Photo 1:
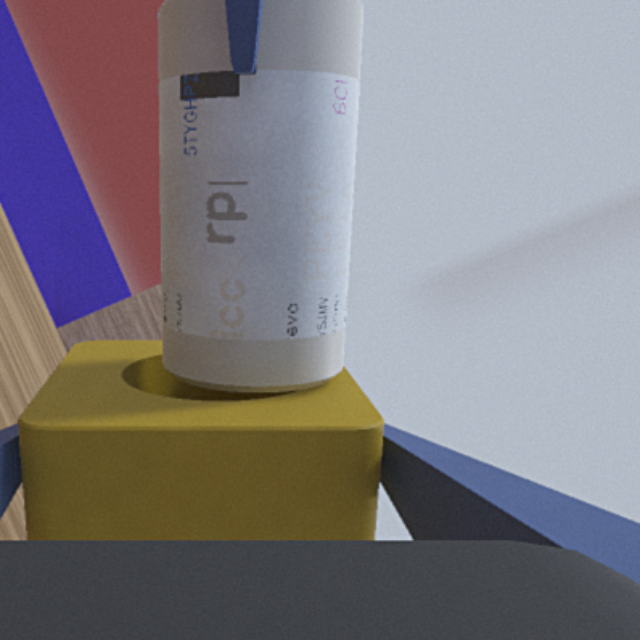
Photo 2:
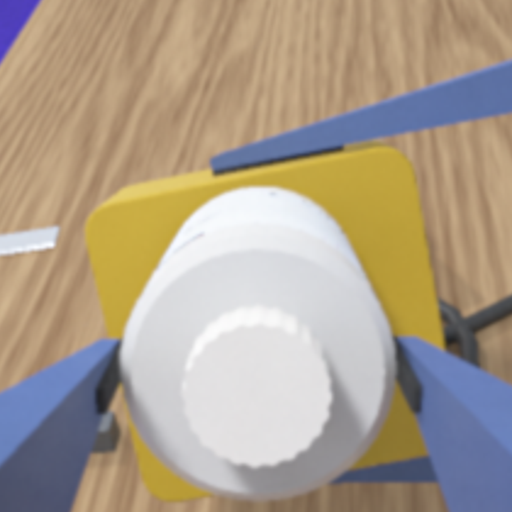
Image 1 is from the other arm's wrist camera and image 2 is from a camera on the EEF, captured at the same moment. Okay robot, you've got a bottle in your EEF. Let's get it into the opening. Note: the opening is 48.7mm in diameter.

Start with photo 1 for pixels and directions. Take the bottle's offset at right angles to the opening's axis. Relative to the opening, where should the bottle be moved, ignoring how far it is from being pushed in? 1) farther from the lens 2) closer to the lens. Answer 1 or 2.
1
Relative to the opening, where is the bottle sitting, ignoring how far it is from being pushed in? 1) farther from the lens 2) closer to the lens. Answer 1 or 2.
2
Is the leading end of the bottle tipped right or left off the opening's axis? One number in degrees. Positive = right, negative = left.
0
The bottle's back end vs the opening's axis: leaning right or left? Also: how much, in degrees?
0°
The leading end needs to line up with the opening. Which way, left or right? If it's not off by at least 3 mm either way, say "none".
Left
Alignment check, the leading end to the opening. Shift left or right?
Left
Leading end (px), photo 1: (251,369)
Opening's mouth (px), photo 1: (218,372)
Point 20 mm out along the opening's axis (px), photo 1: (218,293)
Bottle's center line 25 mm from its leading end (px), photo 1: (254,268)
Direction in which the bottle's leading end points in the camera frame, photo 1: [0.00, 0.96, 0.27]
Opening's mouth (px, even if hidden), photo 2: (262,316)
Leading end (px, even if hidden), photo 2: (261,281)
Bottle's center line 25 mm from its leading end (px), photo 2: (260,302)
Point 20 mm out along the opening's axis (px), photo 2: (262,335)
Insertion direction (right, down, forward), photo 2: [0.02, -0.21, 0.98]
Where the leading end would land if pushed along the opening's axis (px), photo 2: (261,280)
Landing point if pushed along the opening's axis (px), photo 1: (251,373)
